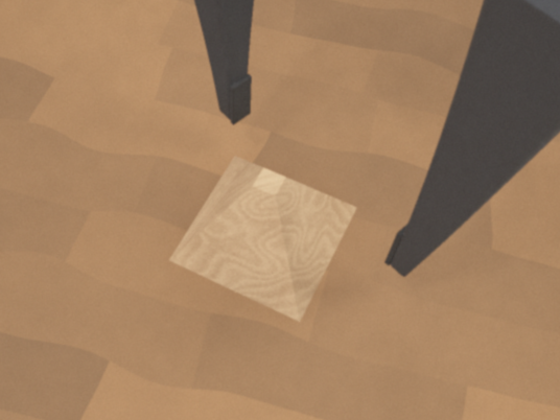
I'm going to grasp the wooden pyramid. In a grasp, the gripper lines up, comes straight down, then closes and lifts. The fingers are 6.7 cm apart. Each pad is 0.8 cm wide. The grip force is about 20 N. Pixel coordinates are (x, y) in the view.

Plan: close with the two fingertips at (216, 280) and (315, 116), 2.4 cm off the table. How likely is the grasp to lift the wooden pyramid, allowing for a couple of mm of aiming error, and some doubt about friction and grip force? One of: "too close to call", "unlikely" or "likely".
too close to call
